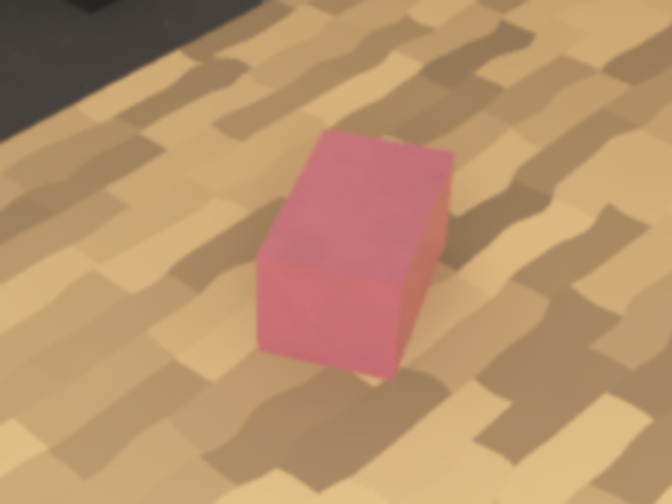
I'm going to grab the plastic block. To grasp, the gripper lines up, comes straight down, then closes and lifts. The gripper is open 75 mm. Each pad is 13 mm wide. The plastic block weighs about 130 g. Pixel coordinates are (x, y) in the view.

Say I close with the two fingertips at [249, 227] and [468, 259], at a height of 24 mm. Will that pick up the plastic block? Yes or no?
Yes
